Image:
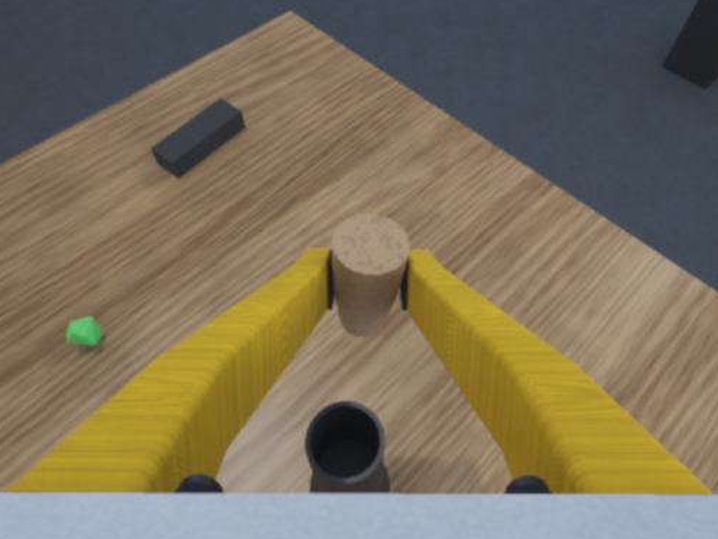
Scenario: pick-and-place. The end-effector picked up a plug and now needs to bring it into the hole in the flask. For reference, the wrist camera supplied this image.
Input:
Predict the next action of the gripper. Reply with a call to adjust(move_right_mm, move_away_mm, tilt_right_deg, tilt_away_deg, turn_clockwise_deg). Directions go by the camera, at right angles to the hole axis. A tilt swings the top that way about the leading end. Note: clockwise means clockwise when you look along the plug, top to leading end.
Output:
adjust(-7.3, -42.5, -4, -5, 0)
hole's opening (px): (345, 440)
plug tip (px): (362, 316)
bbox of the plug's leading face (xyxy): [339, 297, 385, 336]
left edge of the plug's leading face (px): (339, 316)
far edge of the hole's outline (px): (344, 406)
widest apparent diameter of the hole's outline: 72 px
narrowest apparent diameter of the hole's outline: 69 px
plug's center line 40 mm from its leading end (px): (370, 247)
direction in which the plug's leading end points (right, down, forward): [-0.09, 0.62, 0.78]
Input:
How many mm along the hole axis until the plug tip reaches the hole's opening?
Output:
Can't tell exactly from nearly end-on: probably 0 to 13 mm. A side view would settle it.
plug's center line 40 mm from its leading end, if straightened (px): (362, 256)
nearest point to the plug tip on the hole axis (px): (345, 439)
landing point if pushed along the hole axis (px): (362, 317)
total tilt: 6°
